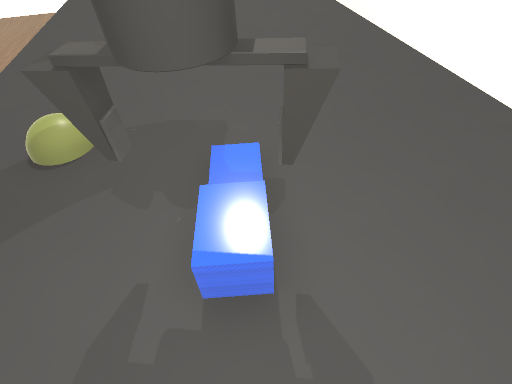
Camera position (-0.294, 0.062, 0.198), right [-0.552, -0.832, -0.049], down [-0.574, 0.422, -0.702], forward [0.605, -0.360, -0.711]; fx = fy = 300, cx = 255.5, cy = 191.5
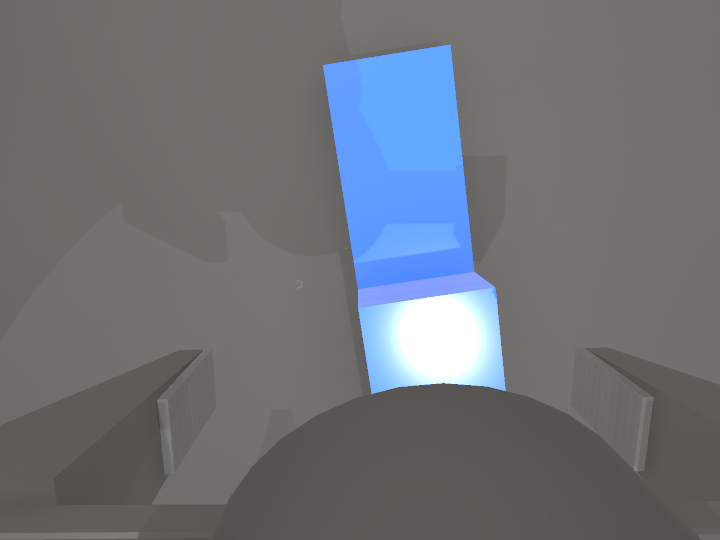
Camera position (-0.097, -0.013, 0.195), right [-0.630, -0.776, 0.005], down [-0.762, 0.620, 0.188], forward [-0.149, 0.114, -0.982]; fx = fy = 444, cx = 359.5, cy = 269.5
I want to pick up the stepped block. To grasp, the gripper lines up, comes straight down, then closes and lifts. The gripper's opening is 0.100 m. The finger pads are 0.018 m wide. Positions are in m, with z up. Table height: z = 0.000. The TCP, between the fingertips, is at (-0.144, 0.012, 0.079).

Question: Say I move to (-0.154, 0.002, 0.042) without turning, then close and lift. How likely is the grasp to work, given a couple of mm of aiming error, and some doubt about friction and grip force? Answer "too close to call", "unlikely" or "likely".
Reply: too close to call
